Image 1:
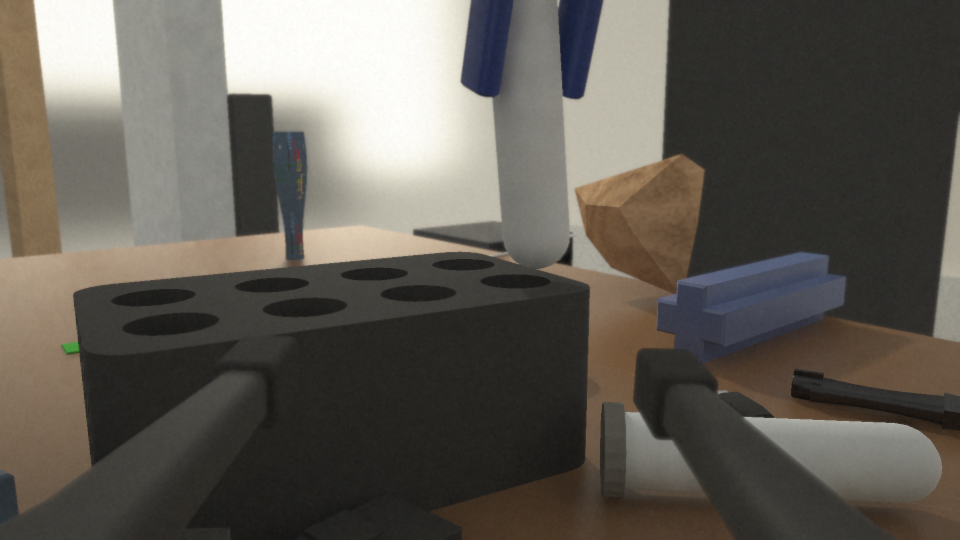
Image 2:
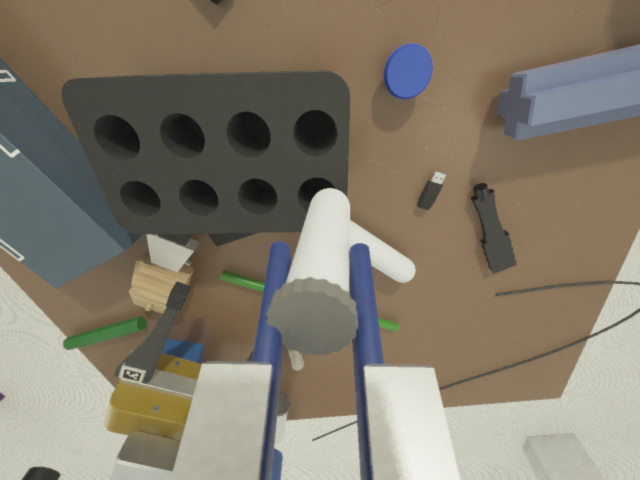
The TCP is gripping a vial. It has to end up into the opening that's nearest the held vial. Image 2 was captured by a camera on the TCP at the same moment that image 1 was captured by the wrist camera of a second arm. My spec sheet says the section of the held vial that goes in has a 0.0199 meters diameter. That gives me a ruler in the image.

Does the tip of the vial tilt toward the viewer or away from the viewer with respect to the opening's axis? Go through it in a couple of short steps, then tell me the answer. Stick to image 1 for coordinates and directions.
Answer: If it were straight, the vial would be seen about 79° from end-on
It's seen about 77° from end-on
Its rear end leans 79 - 77 = 2° toward the viewer, so its tip points away from the viewer
So: away

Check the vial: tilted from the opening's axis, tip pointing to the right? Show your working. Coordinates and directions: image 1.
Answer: Tip at (538, 267)
50 mm back along its center line: (527, 95)
If it were straight, that would be at (540, 95)
The difference has a component of 13.5 px to the left
At about 3.53 px/mm, that's 13.5 / 3.53 = 3.8 mm
Its rear end leans asin(3.8 / 50) = 4° that way, so its tip points to the right
So: yes

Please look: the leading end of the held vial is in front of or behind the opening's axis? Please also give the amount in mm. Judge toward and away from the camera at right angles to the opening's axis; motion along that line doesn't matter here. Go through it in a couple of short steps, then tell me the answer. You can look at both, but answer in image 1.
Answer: Image 1: tip at (538, 267), opening at (515, 281)
Image 2: tip at (331, 201), opening at (317, 196)
Let g be the gap along the axis, d the offset away from image 1's camera, and s the offset to the right in image 1
s ≈ 6.8 mm
In image 1 it looks 4.1 mm out along the axis: 0.98 g + 0.2 d = 4.1
In image 2 it looks 2.0 mm out along the axis: 0.39 g - 0.8 d + 0.46 s = 2.0
Solving: g = 3.5 mm, d = 3.1 mm
So: 3.1 mm behind
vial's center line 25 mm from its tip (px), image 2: (327, 223)
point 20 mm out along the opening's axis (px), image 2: (316, 213)
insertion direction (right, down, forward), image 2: [0.01, -0.52, 0.85]
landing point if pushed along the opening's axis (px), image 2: (331, 198)
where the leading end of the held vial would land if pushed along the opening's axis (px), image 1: (538, 279)
